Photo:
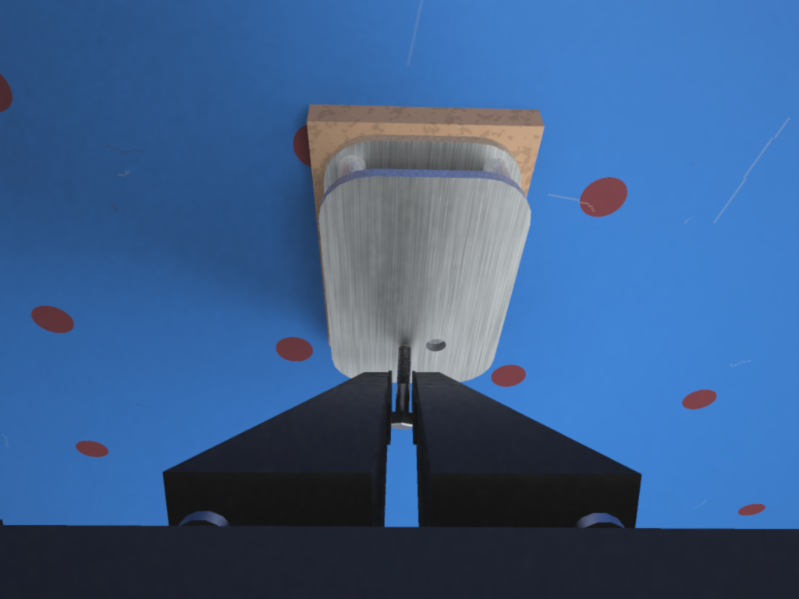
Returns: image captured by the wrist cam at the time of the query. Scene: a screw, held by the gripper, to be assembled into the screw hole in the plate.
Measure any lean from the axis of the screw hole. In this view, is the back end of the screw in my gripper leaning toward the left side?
Yes
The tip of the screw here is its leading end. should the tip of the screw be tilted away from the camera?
yes
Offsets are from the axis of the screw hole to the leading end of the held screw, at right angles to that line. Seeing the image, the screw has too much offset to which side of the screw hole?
The left
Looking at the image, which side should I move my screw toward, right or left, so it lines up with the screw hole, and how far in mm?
Right, 6.8 mm
